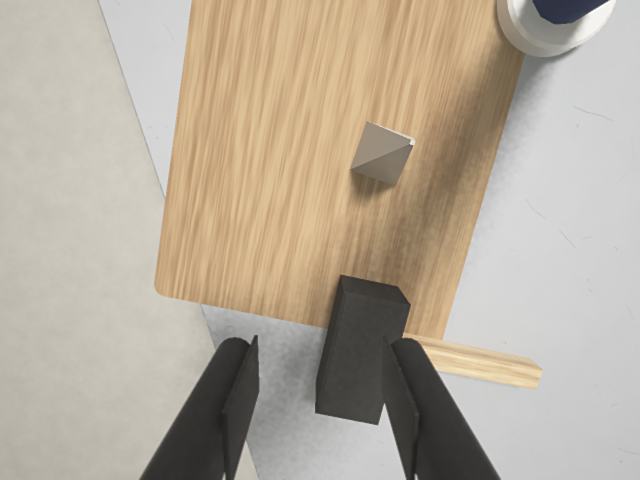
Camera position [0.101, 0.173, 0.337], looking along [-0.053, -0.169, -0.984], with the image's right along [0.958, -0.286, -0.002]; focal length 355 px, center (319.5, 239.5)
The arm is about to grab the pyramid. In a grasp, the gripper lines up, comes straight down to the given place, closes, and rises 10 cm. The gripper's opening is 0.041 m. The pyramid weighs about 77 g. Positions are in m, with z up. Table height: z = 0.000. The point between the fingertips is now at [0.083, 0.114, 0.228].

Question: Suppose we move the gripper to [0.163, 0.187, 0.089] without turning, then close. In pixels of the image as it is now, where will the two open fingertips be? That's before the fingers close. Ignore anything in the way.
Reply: [373, 128] and [434, 128]

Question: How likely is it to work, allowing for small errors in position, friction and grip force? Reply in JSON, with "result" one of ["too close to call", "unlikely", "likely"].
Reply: {"result": "too close to call"}

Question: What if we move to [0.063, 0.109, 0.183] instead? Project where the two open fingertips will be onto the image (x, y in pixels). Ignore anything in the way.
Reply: [237, 334] and [325, 334]

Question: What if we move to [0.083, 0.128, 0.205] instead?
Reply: [258, 300] and [363, 300]
